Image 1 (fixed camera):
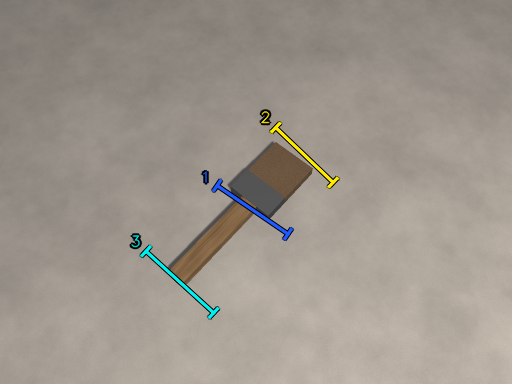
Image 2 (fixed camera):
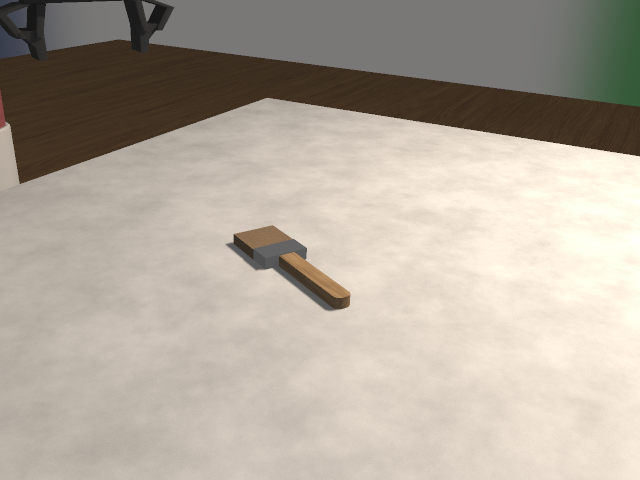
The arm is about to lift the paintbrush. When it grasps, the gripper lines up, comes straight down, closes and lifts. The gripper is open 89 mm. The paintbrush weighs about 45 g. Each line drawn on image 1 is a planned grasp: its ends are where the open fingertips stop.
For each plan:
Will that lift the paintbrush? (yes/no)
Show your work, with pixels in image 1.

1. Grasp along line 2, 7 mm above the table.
Open fingertips: [275, 127] and [333, 182]
Way in: clear.
The fingers overlap it by 5 mm from their tips.
They meet a corner or a slope.
That's too steep for friction to hold.
Answer: no
